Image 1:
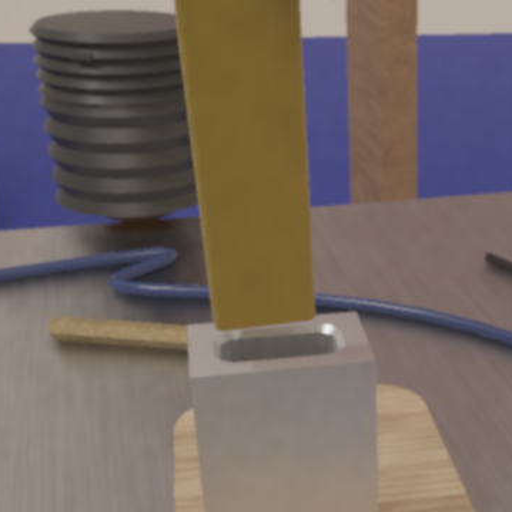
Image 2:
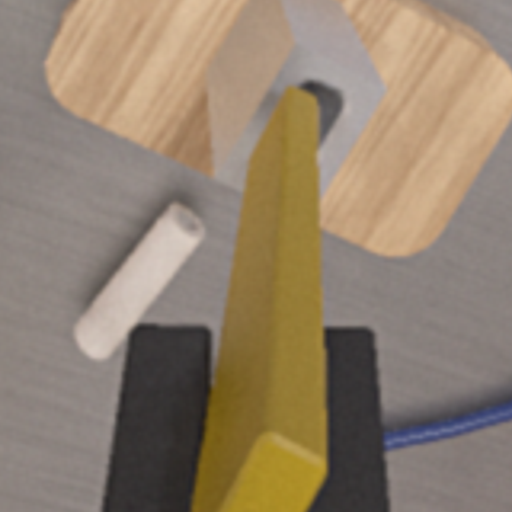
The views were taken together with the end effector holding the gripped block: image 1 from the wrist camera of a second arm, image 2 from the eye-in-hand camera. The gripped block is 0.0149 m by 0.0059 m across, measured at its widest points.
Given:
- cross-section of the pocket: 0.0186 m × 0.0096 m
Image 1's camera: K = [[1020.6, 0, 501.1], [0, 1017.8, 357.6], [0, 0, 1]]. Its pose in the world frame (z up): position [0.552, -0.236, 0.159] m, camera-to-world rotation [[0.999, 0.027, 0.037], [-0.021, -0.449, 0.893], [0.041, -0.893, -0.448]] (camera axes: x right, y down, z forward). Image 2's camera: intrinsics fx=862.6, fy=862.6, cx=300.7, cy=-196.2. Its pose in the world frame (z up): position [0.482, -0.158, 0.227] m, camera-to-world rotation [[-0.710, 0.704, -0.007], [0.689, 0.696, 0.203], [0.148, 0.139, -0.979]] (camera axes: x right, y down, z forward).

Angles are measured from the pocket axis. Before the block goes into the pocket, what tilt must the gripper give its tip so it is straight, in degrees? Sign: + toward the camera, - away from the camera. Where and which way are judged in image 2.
+9°

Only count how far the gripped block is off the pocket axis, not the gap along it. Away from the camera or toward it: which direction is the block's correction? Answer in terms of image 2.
Away from the camera.

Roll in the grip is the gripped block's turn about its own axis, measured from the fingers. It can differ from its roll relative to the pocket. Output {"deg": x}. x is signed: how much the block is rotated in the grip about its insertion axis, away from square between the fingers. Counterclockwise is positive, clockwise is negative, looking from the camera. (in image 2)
{"deg": -26}

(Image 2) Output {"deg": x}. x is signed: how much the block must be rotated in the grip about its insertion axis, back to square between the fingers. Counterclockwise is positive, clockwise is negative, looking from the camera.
{"deg": 26}

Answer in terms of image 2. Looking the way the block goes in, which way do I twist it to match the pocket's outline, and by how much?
Clockwise, 2°
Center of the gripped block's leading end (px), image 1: (264, 316)
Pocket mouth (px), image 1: (279, 342)
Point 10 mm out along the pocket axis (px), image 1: (275, 285)
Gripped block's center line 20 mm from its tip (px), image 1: (254, 200)
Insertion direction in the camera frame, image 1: [-0.04, 0.89, 0.45]
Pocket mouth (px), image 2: (301, 134)
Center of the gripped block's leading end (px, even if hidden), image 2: (283, 129)
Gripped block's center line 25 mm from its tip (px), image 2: (277, 202)
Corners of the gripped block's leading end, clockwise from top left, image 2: (289, 85), (316, 99), (277, 173), (250, 159)
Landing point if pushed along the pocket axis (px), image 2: (277, 107)
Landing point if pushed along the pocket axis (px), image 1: (267, 361)

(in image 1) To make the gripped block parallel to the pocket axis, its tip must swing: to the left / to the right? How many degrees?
1° left
